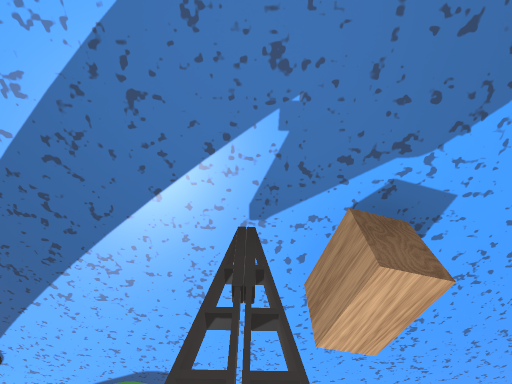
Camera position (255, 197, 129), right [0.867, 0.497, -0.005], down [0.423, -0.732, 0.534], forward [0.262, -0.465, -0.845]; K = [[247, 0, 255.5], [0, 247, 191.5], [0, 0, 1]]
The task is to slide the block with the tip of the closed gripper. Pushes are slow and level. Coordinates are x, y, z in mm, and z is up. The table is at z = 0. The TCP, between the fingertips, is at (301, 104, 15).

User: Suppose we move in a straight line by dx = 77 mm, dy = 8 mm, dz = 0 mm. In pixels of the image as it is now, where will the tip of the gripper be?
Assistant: (351, 270)

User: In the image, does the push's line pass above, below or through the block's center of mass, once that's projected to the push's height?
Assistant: Through it

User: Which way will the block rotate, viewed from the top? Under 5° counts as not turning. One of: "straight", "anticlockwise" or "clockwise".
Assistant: straight
